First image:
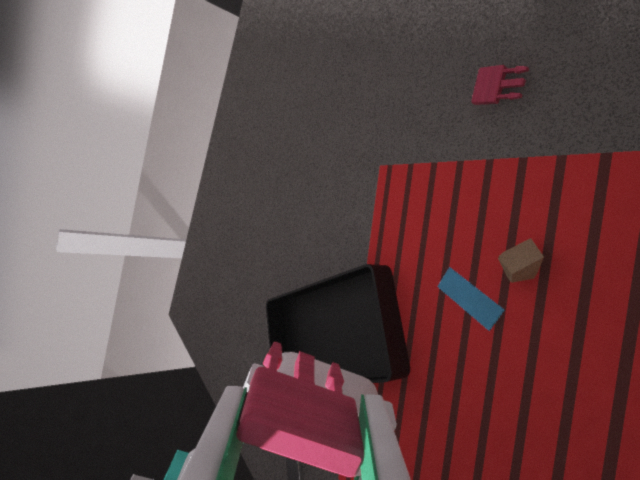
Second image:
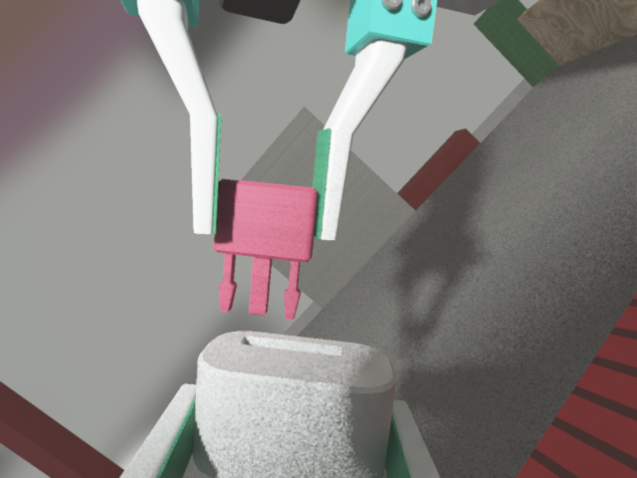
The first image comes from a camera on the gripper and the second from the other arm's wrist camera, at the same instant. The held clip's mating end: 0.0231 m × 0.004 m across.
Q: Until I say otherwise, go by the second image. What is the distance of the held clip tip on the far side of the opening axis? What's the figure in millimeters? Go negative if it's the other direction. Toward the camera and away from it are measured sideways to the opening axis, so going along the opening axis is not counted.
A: 19.8
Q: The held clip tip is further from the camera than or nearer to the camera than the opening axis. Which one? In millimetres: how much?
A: 19.8 mm further
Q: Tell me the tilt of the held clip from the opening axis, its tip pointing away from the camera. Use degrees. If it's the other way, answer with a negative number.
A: -1
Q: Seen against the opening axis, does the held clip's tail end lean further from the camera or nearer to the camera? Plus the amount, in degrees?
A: 1° further
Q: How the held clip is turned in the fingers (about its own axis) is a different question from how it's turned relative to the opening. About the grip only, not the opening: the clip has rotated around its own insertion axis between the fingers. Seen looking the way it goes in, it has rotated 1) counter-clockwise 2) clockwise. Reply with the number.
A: 2
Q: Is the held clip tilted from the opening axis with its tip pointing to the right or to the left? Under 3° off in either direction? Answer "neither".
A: neither
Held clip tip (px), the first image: (304, 358)
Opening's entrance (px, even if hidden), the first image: (319, 421)
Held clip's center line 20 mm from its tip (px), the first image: (303, 399)
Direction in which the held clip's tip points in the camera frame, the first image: [-0.02, -0.20, 0.98]
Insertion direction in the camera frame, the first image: [-0.01, -0.23, 0.97]
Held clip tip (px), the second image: (258, 313)
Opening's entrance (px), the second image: (292, 345)
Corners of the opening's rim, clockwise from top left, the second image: (244, 335), (343, 346), (343, 356), (239, 344)
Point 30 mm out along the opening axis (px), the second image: (303, 219)
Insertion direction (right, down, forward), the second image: [-0.10, 0.99, 0.14]
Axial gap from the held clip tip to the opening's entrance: 0.2 mm
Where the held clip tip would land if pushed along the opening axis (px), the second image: (258, 314)
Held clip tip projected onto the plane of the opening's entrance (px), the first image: (304, 358)
